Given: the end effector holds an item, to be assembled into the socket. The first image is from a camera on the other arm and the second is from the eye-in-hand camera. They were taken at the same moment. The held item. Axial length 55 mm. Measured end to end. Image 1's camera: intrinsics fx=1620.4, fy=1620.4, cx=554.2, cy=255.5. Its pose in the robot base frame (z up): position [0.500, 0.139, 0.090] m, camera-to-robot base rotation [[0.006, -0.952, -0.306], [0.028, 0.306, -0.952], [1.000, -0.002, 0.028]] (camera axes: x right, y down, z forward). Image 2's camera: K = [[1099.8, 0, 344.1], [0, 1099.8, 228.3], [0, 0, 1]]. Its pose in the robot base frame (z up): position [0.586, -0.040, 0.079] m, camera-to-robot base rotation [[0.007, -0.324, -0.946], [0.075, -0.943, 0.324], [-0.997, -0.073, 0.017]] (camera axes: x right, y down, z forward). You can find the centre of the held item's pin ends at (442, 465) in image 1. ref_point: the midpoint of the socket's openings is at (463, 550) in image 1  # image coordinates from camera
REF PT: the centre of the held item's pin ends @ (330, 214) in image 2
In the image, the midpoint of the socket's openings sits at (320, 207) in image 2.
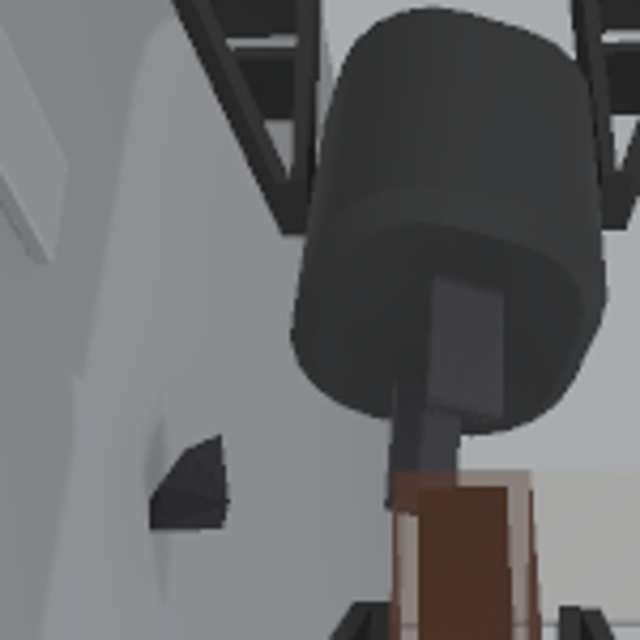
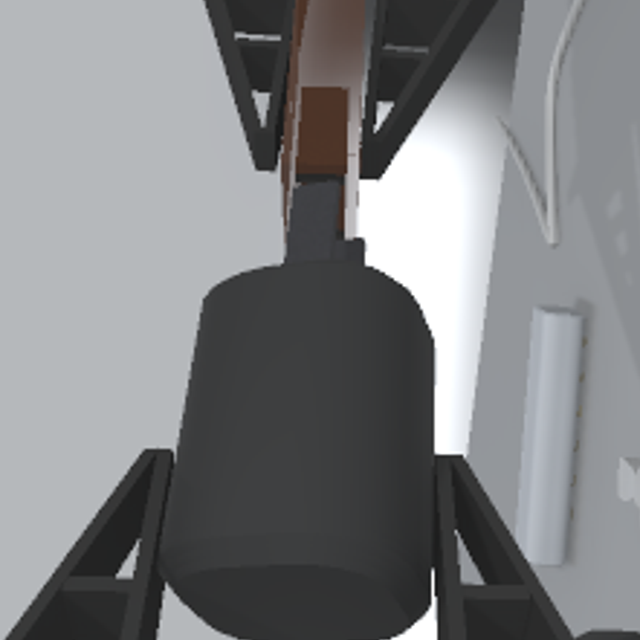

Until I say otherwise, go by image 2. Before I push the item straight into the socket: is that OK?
Not yet. Twist the item 18° clockwise, as seen from its back end. Move the item 0.15 cm left and 0.51 cm farther from the camera. Then push it straight in.
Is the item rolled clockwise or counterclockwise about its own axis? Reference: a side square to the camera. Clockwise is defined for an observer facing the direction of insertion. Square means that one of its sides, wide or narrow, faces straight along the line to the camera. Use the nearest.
counterclockwise
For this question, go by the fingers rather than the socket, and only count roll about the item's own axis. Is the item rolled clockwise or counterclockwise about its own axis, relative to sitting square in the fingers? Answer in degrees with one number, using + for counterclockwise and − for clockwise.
18
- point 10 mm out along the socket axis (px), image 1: (461, 467)
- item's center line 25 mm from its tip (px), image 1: (449, 284)
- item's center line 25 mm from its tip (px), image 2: (316, 367)
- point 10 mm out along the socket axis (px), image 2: (317, 262)
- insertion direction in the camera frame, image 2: [0.03, -0.78, 0.62]
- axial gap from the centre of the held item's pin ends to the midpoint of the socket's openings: 0.52 cm
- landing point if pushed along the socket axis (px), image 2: (332, 186)
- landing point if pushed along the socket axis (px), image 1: (442, 509)
